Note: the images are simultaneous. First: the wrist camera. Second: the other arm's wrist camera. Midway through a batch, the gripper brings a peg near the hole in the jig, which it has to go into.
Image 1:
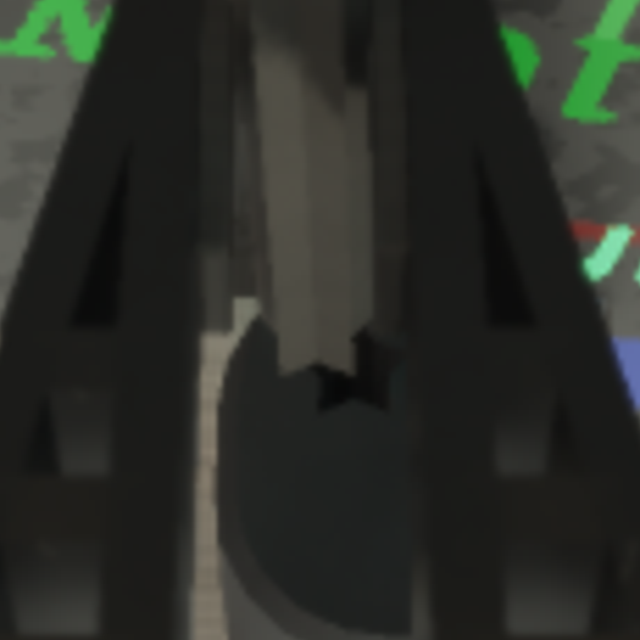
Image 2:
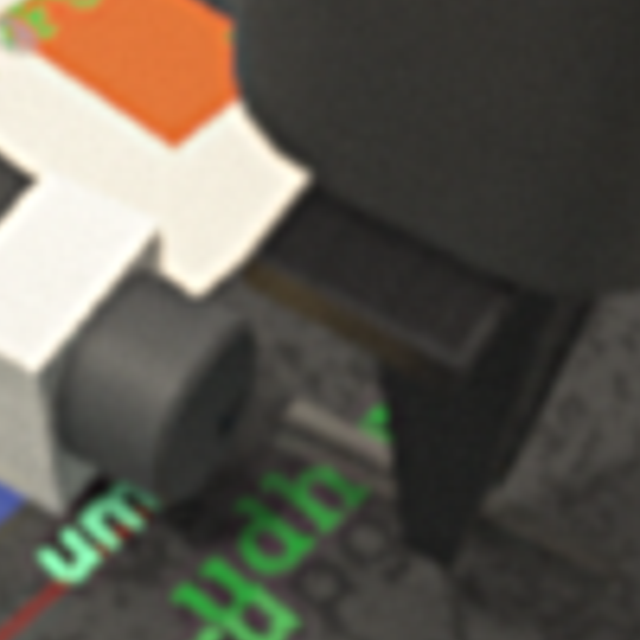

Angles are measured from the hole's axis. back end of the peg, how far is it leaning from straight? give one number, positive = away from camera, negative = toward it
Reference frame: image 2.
+2°

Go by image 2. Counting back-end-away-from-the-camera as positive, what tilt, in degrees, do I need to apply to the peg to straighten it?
-2 degrees

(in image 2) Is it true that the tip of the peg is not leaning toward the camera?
No

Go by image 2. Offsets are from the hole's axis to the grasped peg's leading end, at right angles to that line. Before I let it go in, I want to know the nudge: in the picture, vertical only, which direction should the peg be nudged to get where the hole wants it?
Down
